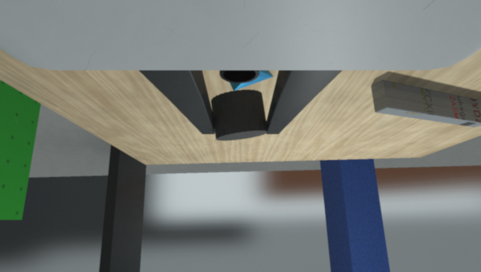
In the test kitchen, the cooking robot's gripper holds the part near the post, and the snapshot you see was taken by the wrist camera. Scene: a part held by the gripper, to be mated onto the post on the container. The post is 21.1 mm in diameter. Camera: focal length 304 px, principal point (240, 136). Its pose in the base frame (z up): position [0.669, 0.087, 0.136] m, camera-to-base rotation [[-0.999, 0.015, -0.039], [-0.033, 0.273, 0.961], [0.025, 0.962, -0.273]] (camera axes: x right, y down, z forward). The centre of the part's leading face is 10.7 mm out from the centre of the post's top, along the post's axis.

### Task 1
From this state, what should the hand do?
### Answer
Tilt the part's tail end 7° to the left and 8° toward the viewer, pivoting on its leading end. Shift the part 0.0020 m to the right and 0.0052 m toward the viewer. Then slide it straight on.

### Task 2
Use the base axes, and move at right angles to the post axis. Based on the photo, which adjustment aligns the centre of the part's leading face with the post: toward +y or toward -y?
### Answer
-y

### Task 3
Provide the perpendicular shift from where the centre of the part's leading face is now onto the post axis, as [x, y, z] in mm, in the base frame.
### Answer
[-1.8, -5.2, 0.0]

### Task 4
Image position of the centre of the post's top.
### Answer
(239, 74)

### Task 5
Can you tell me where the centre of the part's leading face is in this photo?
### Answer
(236, 97)

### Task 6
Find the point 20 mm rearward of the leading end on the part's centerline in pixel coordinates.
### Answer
(241, 134)

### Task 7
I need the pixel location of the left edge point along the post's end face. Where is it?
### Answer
(220, 75)

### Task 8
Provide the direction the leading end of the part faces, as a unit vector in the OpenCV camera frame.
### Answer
[-0.14, -0.98, 0.14]

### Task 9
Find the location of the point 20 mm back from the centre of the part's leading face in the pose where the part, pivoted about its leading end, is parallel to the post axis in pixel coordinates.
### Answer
(237, 133)

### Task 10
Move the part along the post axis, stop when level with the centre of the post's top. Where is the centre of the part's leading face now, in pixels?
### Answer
(236, 79)

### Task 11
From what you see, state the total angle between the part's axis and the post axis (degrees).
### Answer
10°
